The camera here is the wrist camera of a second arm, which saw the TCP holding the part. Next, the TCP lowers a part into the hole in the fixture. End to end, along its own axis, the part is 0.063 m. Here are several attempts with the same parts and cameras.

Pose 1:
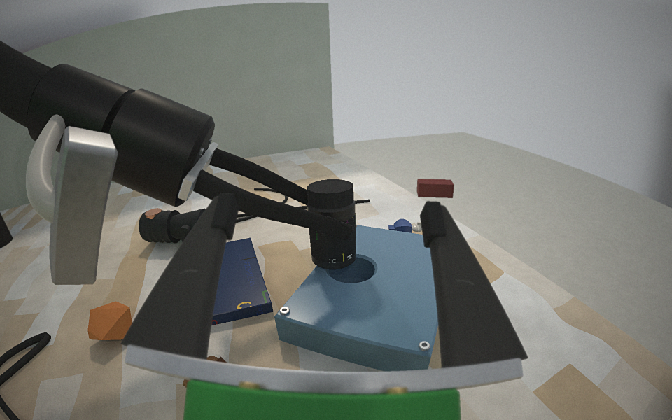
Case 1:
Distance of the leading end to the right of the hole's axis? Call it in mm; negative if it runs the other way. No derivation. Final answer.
-14.1
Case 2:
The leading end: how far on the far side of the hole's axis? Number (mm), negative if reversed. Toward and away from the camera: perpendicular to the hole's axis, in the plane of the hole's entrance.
9.9
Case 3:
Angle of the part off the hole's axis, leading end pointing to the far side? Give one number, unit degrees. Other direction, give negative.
-2
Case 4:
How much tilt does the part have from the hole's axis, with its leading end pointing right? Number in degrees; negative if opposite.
0
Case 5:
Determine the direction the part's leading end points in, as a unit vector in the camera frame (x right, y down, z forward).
[0.04, 0.93, 0.37]

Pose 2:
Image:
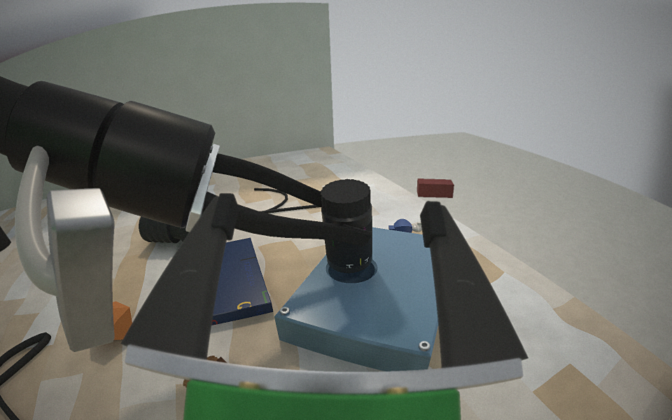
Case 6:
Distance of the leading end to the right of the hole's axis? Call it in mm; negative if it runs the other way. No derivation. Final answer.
-1.5
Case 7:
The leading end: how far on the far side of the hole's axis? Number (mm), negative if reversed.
4.7
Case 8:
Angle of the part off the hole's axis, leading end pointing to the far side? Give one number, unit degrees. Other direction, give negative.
8
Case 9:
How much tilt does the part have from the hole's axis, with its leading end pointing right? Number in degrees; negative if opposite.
2
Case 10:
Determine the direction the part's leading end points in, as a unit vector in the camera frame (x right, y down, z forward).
[0.07, 0.85, 0.52]

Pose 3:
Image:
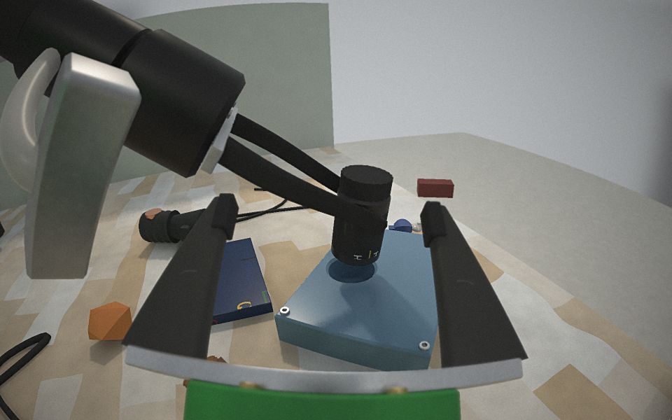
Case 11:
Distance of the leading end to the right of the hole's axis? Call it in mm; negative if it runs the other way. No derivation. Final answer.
2.8
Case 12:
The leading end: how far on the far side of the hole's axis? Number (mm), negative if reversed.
-8.2
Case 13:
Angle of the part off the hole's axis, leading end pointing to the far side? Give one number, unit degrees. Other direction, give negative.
3
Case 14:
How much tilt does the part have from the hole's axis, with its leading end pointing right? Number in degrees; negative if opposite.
-8
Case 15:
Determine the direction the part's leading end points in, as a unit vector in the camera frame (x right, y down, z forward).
[-0.10, 0.89, 0.45]

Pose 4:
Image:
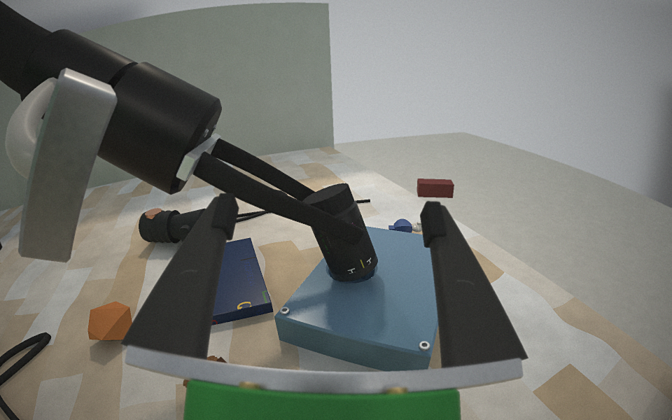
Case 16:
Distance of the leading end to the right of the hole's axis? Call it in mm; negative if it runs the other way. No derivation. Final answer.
3.3
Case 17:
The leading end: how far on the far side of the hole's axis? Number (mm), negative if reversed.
-12.0
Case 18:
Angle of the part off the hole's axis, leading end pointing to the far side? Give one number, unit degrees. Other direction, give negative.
-6
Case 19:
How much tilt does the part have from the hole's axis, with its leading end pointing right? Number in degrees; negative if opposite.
19
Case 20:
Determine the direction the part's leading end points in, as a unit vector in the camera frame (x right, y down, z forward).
[0.36, 0.89, 0.27]

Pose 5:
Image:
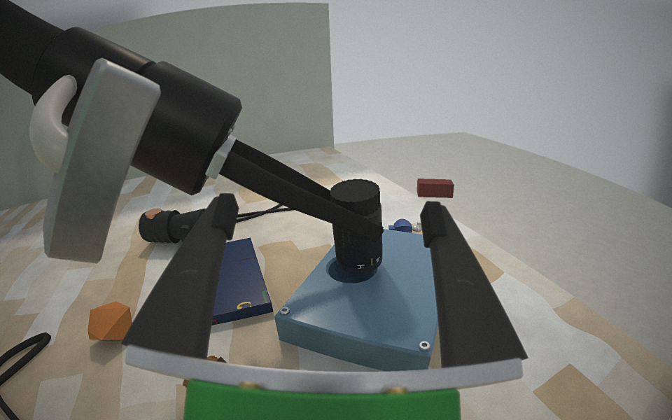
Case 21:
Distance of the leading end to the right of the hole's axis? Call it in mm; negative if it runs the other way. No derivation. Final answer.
6.4
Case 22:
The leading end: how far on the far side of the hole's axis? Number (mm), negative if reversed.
1.9
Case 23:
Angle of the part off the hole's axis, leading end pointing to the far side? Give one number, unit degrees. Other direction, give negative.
7
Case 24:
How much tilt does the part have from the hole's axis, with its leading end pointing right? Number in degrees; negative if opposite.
3
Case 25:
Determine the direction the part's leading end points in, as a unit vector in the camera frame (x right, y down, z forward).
[0.09, 0.86, 0.50]

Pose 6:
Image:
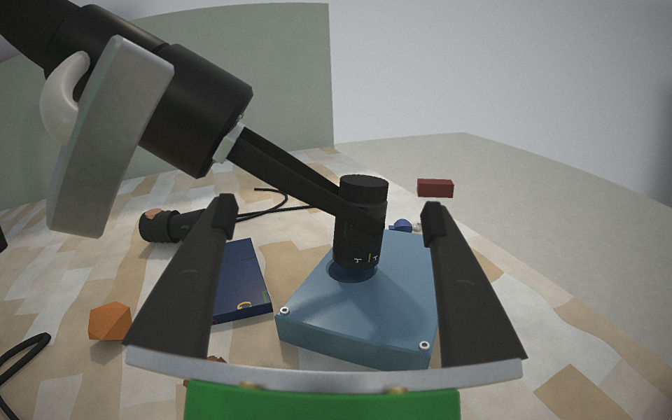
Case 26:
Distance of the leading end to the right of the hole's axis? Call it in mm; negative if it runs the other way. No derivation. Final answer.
3.0
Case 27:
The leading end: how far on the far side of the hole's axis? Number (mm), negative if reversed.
-4.1
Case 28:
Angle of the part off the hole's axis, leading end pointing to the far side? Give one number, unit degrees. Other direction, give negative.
-5
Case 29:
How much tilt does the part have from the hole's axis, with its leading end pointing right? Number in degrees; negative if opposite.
-6
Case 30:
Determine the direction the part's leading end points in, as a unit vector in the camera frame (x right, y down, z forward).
[-0.08, 0.94, 0.32]
